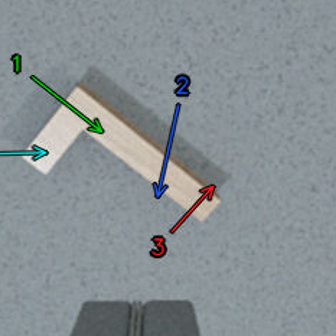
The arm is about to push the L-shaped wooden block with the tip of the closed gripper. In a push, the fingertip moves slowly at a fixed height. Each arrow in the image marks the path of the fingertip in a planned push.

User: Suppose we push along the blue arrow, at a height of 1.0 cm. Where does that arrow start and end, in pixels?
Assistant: From [178, 104] to [157, 196]

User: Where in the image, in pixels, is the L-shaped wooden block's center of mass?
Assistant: [120, 149]

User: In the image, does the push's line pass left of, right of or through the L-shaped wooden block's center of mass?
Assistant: Right of it

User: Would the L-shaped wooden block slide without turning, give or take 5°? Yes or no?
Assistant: No
